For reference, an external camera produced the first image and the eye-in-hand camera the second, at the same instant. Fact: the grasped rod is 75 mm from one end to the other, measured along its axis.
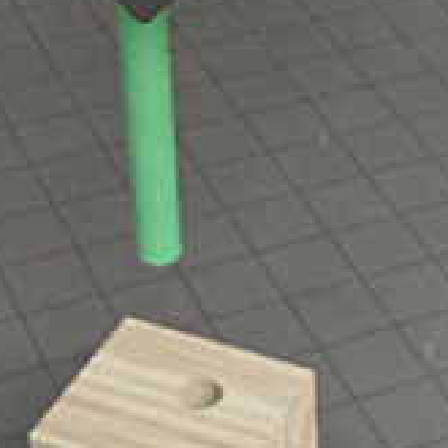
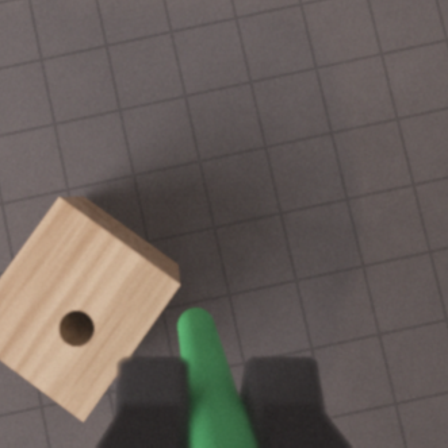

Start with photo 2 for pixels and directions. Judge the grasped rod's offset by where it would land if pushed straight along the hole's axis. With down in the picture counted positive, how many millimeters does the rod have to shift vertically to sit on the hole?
2.0 mm
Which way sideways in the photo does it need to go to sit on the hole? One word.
left
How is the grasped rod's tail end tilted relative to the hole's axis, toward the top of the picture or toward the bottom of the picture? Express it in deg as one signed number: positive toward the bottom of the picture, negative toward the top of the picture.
3
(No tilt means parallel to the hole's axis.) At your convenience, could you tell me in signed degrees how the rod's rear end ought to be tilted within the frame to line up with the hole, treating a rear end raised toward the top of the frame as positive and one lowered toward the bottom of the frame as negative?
+3°
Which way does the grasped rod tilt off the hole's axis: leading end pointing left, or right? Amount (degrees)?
1° left
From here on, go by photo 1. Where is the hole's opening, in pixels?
(199, 394)
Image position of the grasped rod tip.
(158, 251)
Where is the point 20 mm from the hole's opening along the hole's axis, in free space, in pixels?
(186, 281)
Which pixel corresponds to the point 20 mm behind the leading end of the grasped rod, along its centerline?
(149, 129)
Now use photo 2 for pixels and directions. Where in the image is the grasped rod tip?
(196, 326)
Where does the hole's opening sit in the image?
(76, 328)
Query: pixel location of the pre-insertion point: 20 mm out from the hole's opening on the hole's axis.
(61, 350)
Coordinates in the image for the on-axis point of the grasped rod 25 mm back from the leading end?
(205, 365)
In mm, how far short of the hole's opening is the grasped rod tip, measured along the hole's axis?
9.2 mm
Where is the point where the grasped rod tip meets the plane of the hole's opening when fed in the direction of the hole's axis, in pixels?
(194, 317)
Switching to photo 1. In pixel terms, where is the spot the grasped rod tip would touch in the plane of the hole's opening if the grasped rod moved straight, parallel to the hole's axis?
(165, 301)
